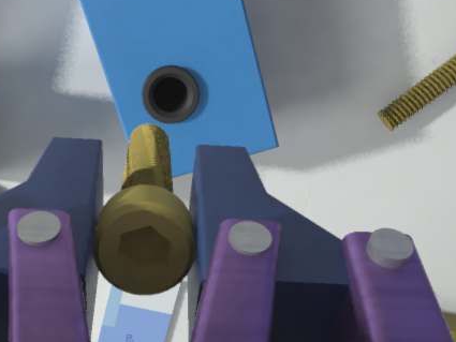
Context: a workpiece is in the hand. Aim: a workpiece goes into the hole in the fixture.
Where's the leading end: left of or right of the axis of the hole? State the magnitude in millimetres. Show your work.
Leading end at x=149, y=142, hole at x=170, y=95
Gap along the axis ≈ 44.9 mm
Pushed straight in, it lands at x=151, y=98
Its miss has a component of 19.1 px left
Scale that way ≈ 3.85 px/mm
Offset = 19.1 / 3.85 = 5.0 mm
=> Left, 5.0 mm
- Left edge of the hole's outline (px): x=152, y=95
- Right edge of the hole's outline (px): x=188, y=95
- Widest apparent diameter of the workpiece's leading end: 39 px
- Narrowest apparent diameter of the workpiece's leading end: 38 px
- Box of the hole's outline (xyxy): [152, 77, 188, 113]
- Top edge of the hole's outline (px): x=170, y=77
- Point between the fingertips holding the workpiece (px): x=147, y=188
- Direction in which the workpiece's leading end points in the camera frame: [0.00, -0.37, 0.93]
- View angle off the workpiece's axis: 15 degrees
